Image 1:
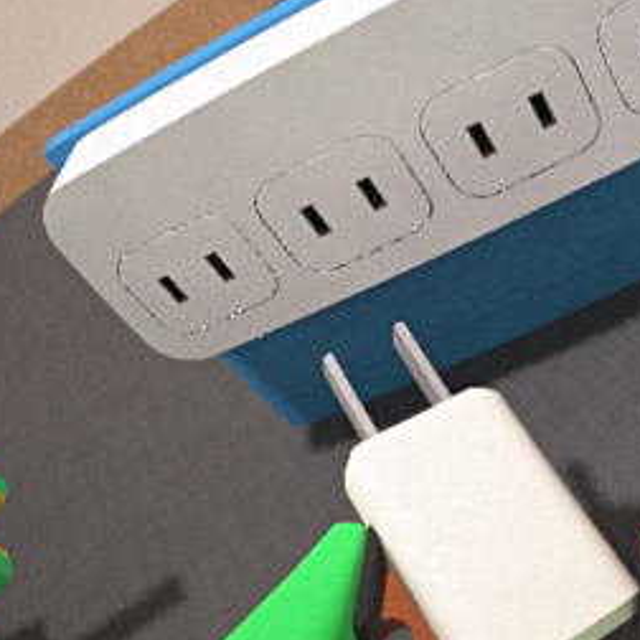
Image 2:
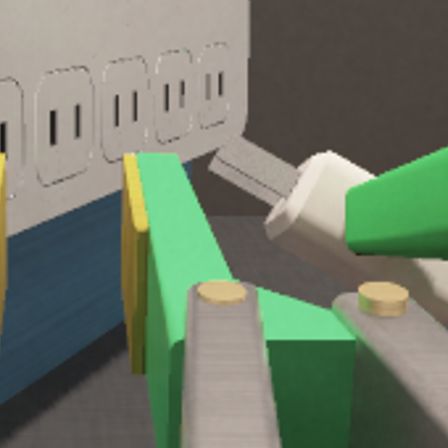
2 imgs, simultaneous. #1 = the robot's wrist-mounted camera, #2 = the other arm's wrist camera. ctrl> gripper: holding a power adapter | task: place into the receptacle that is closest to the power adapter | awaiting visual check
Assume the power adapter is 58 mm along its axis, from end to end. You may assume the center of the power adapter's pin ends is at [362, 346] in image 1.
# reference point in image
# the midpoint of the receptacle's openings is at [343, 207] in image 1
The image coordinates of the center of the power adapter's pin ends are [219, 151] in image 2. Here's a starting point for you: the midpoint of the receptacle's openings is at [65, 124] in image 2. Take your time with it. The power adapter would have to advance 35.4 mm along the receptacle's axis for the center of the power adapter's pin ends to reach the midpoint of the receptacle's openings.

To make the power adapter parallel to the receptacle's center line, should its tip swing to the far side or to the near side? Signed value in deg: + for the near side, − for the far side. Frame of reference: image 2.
-20

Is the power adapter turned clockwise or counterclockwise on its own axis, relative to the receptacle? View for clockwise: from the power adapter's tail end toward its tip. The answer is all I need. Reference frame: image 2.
clockwise

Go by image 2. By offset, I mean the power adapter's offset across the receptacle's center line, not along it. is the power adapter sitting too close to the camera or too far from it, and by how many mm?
too far from the camera, 1.8 mm
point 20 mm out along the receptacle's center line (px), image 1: [342, 273]
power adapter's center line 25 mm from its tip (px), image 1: [442, 476]
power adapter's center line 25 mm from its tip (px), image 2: [323, 211]
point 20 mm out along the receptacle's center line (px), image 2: [149, 129]
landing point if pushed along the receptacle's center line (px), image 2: [67, 141]
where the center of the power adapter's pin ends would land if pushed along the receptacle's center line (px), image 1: [359, 219]
